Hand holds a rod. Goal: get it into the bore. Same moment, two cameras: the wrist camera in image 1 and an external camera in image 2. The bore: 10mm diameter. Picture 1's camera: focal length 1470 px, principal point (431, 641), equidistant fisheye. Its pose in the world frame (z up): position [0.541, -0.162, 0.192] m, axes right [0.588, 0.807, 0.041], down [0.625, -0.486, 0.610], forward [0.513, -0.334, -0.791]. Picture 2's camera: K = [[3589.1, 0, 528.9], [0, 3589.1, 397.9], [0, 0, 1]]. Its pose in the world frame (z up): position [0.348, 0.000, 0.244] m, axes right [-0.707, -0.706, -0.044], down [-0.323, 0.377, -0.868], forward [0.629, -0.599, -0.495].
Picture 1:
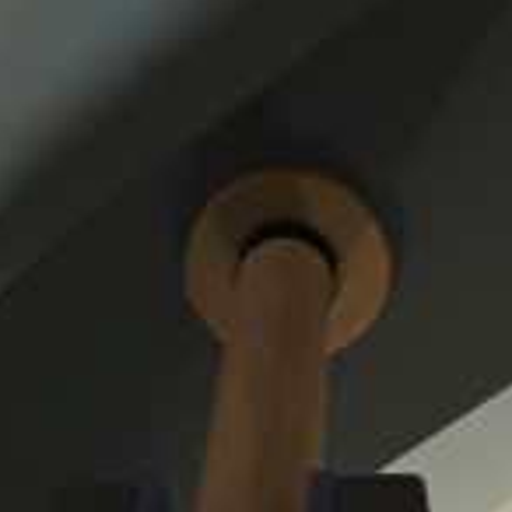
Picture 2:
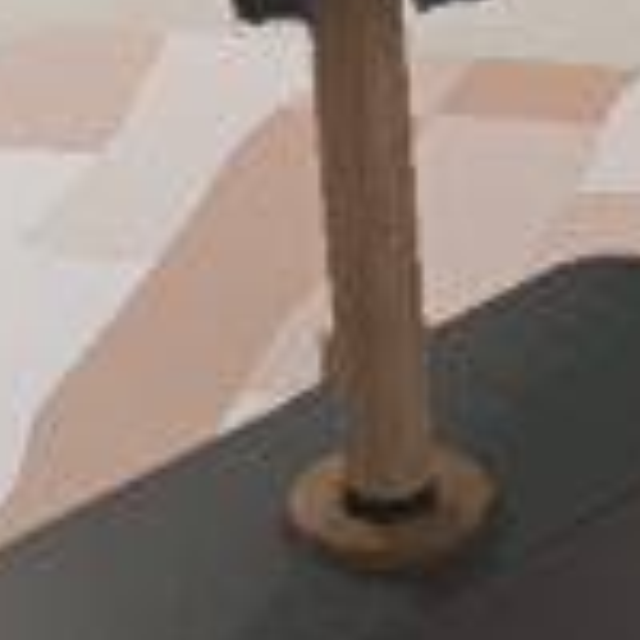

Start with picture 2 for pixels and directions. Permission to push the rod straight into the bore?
Yes. It's lined up and straight, so slide it straight in.
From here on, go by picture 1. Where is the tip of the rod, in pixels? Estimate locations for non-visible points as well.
(285, 278)
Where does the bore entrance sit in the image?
(286, 270)
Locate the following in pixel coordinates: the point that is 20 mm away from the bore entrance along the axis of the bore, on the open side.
(276, 359)
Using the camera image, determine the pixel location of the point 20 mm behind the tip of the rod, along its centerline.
(274, 368)
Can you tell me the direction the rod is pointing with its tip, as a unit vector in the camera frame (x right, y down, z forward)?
[-0.04, -0.60, 0.80]
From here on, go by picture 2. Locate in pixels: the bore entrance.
(389, 493)
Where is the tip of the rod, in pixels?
(389, 480)
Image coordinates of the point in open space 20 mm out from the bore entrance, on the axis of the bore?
(376, 318)
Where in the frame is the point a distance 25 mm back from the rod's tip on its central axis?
(373, 261)
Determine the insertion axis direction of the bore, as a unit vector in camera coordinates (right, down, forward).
[0.04, 0.87, 0.50]
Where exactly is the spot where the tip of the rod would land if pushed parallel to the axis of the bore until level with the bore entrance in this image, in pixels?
(390, 491)
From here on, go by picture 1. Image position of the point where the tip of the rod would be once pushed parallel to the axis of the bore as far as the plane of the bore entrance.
(285, 273)
